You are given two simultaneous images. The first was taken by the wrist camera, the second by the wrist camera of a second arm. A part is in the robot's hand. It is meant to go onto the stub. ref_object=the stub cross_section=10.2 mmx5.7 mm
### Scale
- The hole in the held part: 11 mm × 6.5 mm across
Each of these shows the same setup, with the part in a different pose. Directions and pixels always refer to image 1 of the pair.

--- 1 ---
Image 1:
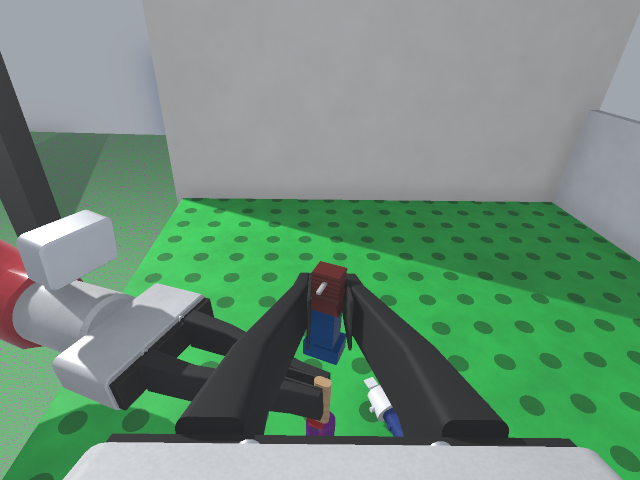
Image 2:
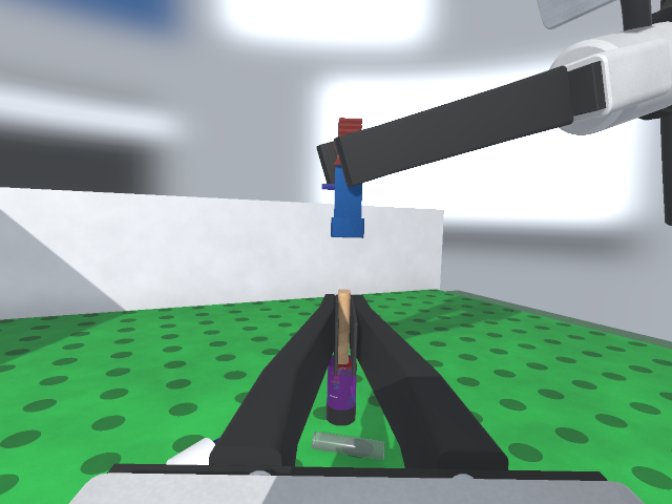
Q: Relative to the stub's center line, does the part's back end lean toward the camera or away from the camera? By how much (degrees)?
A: toward, 0.2 deg
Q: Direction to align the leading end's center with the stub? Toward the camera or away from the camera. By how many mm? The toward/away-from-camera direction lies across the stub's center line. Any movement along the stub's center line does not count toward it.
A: away, 0.3 mm
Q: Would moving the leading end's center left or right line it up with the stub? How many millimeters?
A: right, 0.1 mm
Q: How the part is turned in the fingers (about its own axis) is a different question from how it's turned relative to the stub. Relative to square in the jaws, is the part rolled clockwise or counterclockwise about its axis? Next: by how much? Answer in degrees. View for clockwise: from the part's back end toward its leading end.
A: clockwise, 22.1 deg
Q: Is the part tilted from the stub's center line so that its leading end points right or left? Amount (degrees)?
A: left, 0.5 deg
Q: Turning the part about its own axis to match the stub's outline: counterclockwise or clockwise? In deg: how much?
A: 0.0 deg
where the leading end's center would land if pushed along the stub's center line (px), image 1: [322, 381]

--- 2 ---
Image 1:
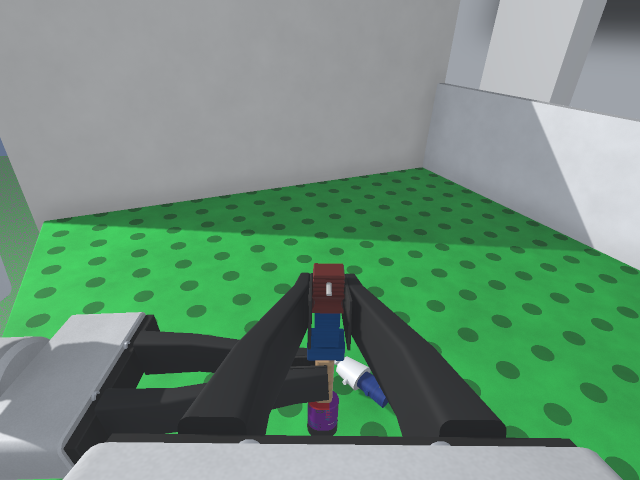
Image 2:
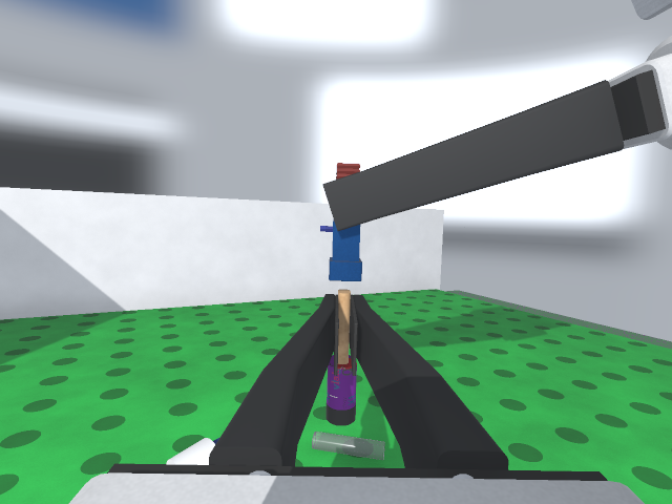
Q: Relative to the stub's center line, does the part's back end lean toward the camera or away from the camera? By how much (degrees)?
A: 0.0 deg
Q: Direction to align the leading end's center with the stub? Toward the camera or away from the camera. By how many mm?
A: 0.0 mm
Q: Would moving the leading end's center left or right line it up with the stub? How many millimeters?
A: 0.0 mm
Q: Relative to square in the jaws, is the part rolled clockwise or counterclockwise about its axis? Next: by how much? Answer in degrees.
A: 0.0 deg
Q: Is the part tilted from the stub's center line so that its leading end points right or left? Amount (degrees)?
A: 0.0 deg
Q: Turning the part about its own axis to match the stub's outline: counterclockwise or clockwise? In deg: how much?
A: 0.0 deg
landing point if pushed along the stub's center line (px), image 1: [325, 358]

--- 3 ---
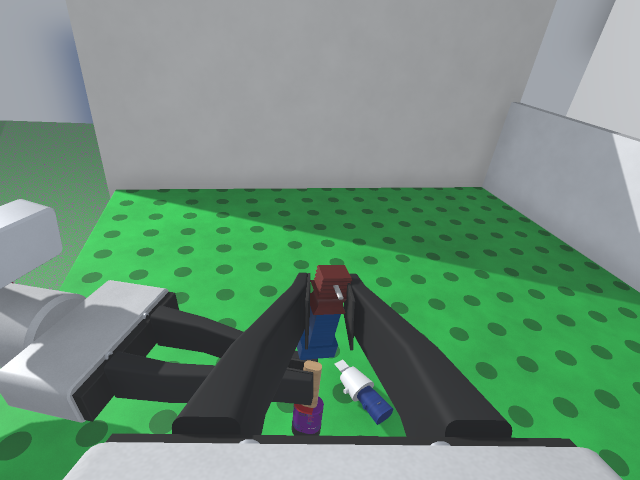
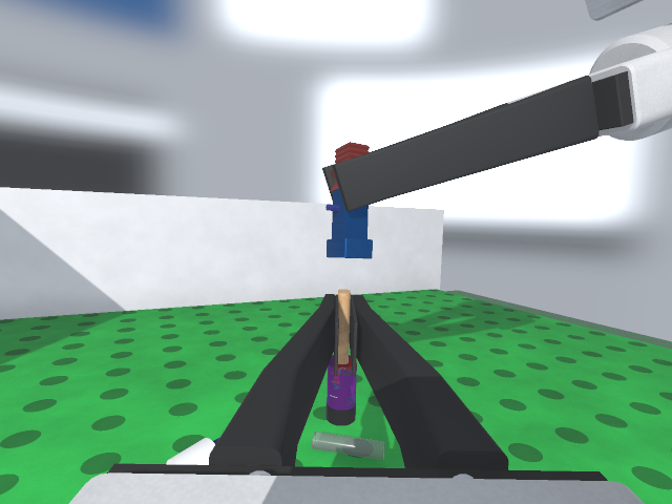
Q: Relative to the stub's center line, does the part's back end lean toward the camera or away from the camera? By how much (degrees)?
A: toward, 1.1 deg
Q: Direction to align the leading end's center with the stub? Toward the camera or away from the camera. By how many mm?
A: away, 1.5 mm
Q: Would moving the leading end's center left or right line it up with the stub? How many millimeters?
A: right, 0.2 mm
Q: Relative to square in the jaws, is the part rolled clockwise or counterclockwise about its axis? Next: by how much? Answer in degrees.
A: counterclockwise, 14.5 deg
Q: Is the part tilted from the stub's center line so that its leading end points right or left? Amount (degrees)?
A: left, 6.0 deg
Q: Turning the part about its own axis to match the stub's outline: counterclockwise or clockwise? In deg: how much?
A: clockwise, 26.7 deg
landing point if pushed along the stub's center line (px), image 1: [312, 367]

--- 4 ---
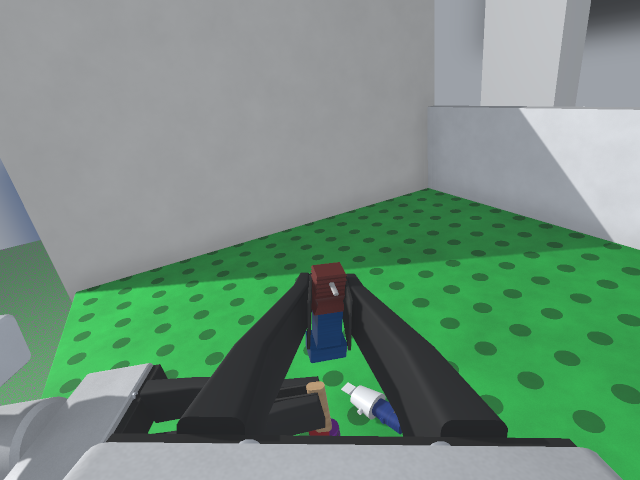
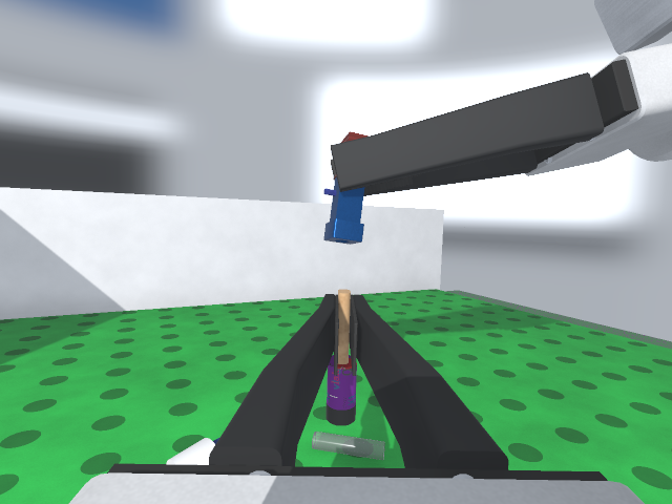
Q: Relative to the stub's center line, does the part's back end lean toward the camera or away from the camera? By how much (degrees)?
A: toward, 7.1 deg
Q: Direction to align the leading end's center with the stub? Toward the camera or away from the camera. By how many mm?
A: toward, 0.2 mm
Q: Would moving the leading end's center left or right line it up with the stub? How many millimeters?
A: left, 8.9 mm
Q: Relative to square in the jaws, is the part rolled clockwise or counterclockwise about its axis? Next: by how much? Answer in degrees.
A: counterclockwise, 13.8 deg
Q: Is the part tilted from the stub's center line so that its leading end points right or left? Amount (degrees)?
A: left, 8.5 deg
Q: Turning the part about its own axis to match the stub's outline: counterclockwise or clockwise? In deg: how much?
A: clockwise, 13.8 deg
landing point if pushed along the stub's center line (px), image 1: [331, 382]

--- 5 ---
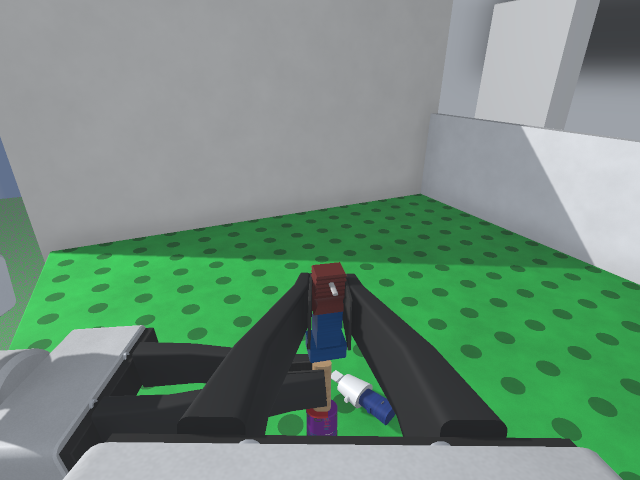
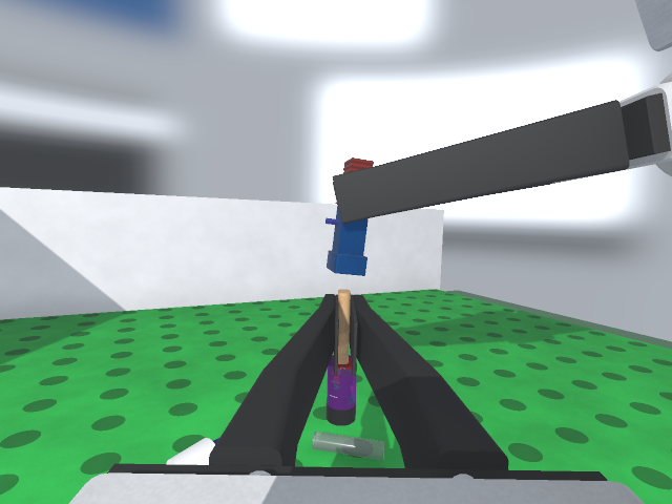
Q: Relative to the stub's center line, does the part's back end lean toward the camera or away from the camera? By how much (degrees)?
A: toward, 5.4 deg
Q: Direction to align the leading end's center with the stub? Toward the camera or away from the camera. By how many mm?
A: away, 0.1 mm
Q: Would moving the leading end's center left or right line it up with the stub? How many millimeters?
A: left, 1.8 mm
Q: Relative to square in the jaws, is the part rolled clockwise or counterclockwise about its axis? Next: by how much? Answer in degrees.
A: counterclockwise, 12.6 deg
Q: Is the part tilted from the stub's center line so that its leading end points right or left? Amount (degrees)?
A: left, 1.5 deg
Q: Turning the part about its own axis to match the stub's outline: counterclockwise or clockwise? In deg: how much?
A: clockwise, 12.6 deg
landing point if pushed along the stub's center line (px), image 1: [325, 363]
